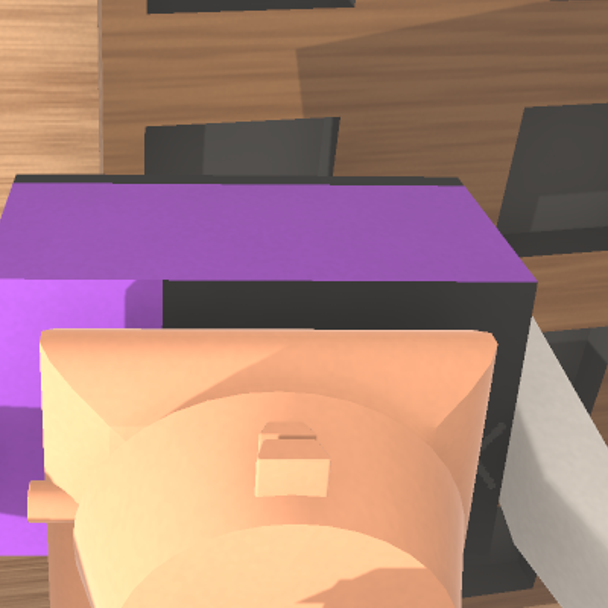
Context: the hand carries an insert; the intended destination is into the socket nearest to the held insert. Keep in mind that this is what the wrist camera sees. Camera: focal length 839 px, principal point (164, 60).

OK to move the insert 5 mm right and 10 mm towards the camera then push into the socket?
Not yet. That move goes the wrong way. Tilt the insert's rear end 5° right and 9° away from the camera, pivoting on its tip. Move the insert 5 mm right and 10 mm away from the camera. Then push it straight in.
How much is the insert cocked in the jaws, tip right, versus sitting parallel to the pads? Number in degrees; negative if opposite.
0
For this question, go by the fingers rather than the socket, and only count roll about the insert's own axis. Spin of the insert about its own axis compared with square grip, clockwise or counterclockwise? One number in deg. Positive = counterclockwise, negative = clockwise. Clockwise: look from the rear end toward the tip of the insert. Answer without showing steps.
0
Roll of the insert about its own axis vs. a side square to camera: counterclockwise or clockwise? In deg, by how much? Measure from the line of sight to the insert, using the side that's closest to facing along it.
clockwise, 10°
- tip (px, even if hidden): (227, 268)
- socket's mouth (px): (238, 204)
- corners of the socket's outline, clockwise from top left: (144, 126), (340, 116), (320, 272), (142, 286)
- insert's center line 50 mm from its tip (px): (273, 573)
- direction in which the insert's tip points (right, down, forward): [-0.01, -0.32, 0.95]
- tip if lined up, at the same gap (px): (275, 304)
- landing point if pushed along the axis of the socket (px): (196, 170)
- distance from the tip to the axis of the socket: 11 mm
